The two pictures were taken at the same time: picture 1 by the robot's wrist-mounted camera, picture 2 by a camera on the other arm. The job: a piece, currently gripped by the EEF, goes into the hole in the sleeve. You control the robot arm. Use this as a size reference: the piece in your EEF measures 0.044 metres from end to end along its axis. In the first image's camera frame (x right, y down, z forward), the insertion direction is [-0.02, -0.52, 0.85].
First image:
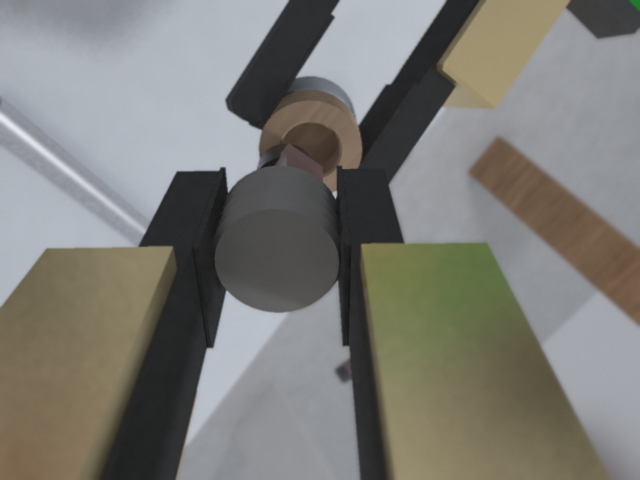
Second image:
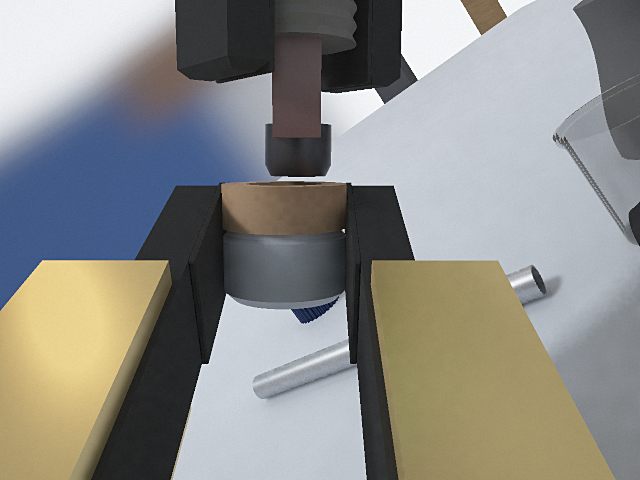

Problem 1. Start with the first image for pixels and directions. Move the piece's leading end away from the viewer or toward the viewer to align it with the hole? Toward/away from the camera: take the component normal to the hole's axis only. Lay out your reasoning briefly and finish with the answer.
The first image: tip at (286, 167), hole at (310, 151)
The second image: tip at (298, 175), hole at (284, 183)
Let g be the gap along the axis, d the offset away from the first image's camera, and s the offset to the right in the first image
s ≈ -5.8 mm
In the first image it looks 4.0 mm out along the axis: 0.38 g + 0.92 d + 0.05 s = 4.0
In the second image it looks 1.7 mm out along the axis: 1.0 g + 0.04 d - 0.02 s = 1.7
Solving: g = 1.4 mm, d = 4.1 mm
Answer: Toward

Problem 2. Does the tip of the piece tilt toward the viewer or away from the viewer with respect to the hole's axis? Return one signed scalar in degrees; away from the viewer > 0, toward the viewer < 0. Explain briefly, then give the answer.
If it were straight, the piece would be seen about 24° from end-on
It's seen about 24° from end-on
Its tail end leans 24 - 24 = 0°
Answer: 0

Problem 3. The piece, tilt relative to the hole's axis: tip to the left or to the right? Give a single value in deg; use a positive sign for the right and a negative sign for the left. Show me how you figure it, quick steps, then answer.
Tip at (286, 167)
30 mm back along its center line: (280, 225)
If it were straight, that would be at (281, 226)
The difference has a component of 0.6 px to the left
At about 4.86 px/mm, that's 0.6 / 4.86 = 0.1 mm
Its tail end leans asin(0.1 / 30) = 0° that way
Answer: 0
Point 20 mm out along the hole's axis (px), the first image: (310, 186)
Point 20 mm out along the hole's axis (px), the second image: (283, 85)
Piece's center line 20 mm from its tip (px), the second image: (298, 82)
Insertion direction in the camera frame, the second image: [0.00, 0.99, 0.15]
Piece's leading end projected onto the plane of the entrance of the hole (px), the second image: (298, 182)
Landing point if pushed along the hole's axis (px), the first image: (286, 165)
